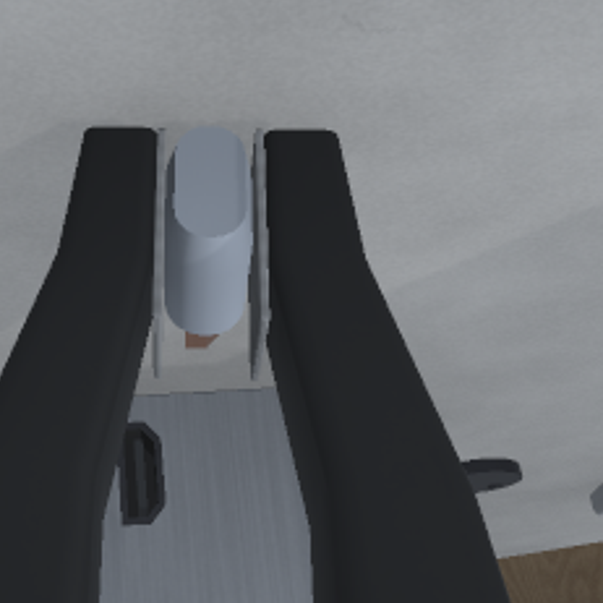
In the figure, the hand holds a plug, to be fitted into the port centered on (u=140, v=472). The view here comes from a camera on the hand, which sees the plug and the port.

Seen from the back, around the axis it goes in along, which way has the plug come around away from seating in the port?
Clockwise
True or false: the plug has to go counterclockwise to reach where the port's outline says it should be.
True.
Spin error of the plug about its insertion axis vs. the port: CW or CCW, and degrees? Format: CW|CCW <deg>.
CW 6
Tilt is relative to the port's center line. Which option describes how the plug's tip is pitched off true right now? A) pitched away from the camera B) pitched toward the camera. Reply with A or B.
B
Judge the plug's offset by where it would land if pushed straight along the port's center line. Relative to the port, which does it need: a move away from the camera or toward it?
toward
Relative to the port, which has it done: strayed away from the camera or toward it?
away
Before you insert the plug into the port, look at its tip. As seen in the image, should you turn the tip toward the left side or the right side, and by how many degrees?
The left side, 2 degrees
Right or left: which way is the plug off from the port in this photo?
It's off to the right.
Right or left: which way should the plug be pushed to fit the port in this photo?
It should be pushed to the left.
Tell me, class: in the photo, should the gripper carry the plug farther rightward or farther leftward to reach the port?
It should carry it farther leftward.
